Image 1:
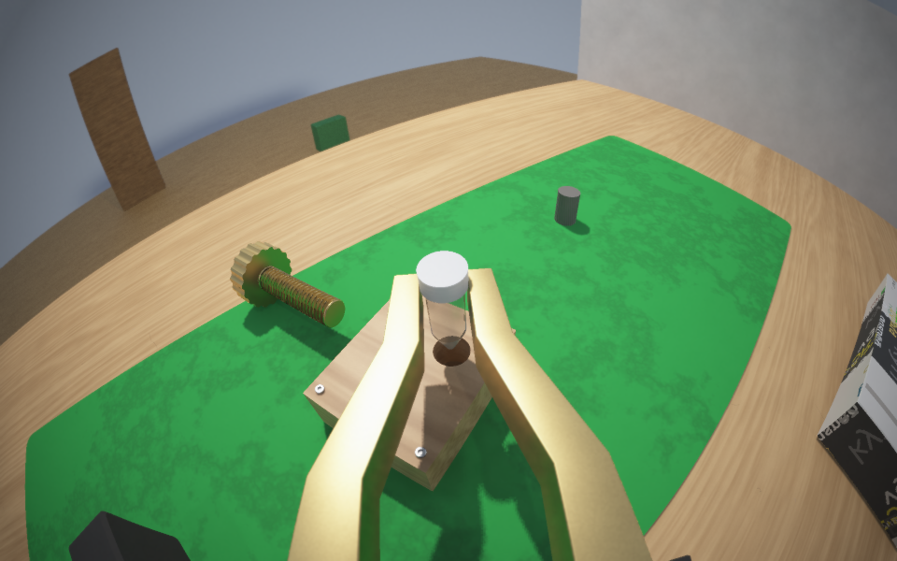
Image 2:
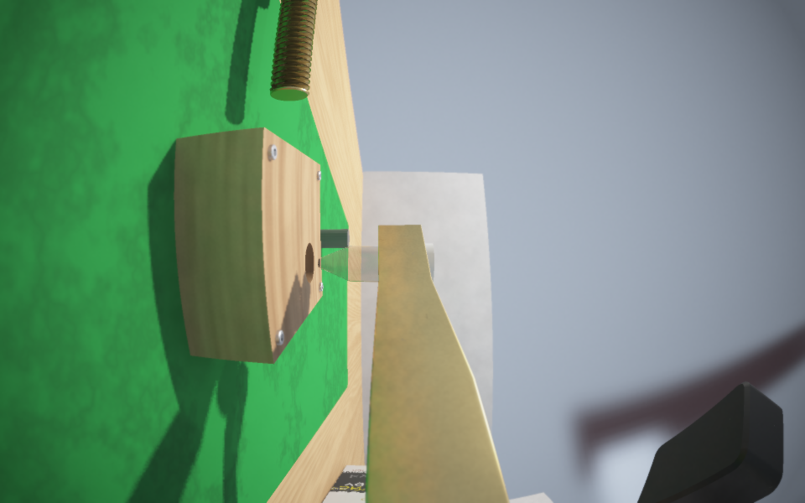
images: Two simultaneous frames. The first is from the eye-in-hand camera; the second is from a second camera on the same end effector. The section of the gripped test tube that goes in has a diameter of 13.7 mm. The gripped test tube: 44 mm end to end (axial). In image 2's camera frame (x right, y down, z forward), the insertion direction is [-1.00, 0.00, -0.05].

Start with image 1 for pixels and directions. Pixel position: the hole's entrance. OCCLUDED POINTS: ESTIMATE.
[451, 350]
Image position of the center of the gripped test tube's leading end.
[450, 345]
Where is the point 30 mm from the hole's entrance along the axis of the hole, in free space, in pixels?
[447, 300]
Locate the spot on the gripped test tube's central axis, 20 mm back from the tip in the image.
[447, 315]
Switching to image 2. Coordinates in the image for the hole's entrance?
[309, 262]
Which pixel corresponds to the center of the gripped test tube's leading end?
[318, 262]
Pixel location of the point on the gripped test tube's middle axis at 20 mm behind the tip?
[369, 264]
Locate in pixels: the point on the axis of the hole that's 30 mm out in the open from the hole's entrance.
[386, 262]
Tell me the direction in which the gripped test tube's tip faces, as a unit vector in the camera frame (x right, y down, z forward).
[-1.00, -0.02, 0.00]
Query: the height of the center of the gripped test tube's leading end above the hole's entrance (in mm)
3.8
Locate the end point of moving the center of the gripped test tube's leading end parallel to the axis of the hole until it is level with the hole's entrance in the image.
[309, 262]
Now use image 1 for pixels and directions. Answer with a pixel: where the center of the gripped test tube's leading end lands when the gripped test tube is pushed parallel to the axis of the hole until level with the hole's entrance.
[451, 351]
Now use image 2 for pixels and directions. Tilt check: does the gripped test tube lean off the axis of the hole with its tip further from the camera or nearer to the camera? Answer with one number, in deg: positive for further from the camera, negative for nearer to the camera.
3
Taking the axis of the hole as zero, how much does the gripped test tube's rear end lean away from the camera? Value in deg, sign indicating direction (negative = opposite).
-3
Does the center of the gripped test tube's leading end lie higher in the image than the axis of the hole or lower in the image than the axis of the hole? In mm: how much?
0.0 mm
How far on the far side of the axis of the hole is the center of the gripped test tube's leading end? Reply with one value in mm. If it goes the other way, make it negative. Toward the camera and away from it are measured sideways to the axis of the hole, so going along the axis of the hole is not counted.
-0.4
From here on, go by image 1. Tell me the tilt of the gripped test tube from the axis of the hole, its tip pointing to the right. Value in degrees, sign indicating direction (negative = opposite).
1
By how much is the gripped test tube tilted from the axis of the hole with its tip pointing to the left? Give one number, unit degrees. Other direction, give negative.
-1
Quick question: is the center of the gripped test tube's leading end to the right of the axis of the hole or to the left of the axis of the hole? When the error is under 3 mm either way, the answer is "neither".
neither
